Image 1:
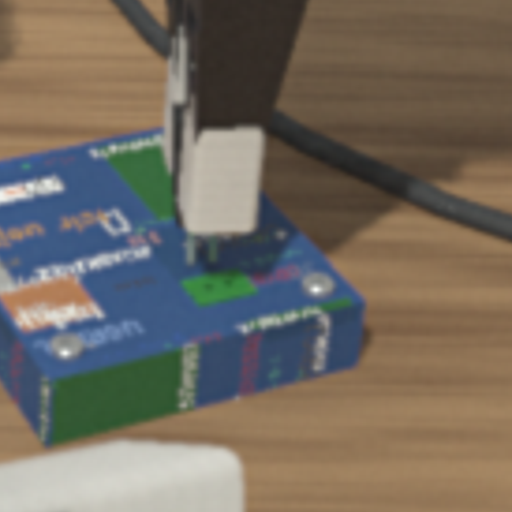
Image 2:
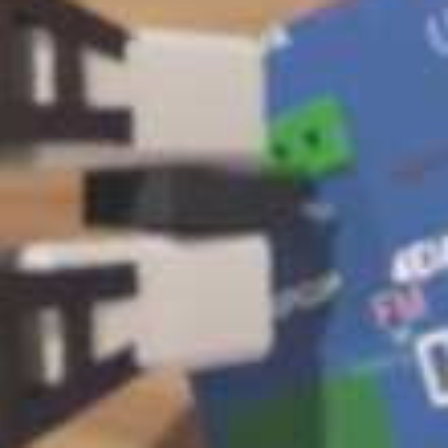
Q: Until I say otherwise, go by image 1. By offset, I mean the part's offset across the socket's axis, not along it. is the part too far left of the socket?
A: yes
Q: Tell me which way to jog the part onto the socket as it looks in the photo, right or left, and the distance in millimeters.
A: Right, 3 millimeters
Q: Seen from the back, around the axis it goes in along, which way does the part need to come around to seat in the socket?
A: Counterclockwise
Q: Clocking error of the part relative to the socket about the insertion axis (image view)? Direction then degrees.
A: CW 17.8 deg
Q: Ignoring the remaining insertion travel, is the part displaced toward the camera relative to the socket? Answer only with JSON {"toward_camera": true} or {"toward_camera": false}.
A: {"toward_camera": false}
